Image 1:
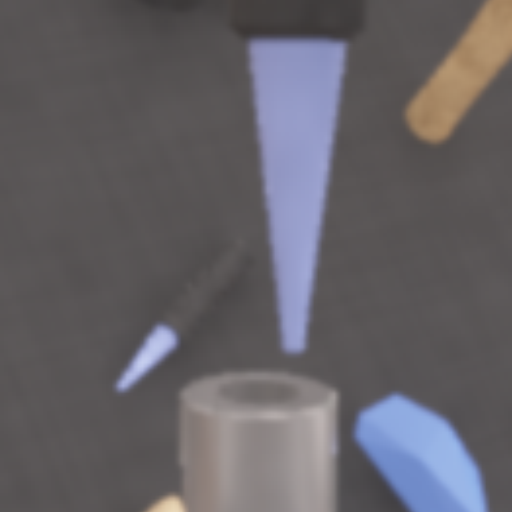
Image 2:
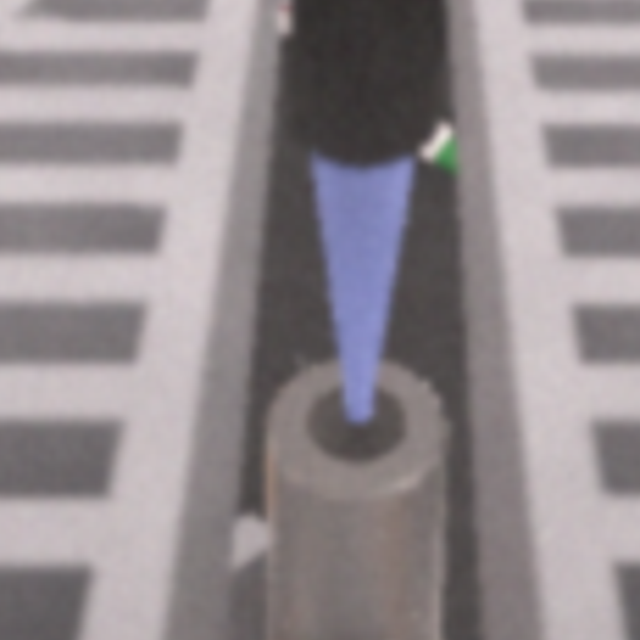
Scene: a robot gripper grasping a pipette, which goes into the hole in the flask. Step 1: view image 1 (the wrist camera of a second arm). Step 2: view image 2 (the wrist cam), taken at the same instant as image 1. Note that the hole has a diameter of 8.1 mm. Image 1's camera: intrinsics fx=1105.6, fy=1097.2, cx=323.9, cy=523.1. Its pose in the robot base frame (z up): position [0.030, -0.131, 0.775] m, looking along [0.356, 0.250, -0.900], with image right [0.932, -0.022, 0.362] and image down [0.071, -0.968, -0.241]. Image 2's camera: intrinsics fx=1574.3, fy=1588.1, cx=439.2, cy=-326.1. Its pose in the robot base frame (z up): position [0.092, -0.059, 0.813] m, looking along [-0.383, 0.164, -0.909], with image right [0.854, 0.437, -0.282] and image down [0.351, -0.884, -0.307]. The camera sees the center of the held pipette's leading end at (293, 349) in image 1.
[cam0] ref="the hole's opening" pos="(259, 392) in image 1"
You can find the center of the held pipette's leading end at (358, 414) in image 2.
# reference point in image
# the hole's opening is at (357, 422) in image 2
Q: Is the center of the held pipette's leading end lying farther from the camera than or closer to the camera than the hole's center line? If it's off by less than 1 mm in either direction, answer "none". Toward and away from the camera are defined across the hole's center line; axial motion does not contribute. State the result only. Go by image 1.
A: Closer
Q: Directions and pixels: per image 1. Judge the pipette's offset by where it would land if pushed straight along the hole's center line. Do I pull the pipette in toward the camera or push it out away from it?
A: Push it out away from the camera, 3 mm.
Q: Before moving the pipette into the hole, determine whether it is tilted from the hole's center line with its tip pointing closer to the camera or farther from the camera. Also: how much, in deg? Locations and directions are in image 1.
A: 0°
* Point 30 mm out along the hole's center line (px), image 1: (260, 38)
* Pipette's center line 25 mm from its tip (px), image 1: (297, 43)
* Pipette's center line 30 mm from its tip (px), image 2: (364, 70)
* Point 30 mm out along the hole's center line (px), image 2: (363, 94)
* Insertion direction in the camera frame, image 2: [-0.03, 0.94, 0.33]
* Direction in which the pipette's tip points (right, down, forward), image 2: [-0.03, 0.94, 0.33]
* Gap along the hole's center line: 5 mm
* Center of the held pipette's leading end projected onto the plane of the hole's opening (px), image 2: (357, 463)
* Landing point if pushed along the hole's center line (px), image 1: (292, 400)
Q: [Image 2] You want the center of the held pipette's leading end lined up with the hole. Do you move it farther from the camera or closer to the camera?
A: Farther
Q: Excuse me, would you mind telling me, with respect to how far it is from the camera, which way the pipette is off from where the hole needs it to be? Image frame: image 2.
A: Too near the camera
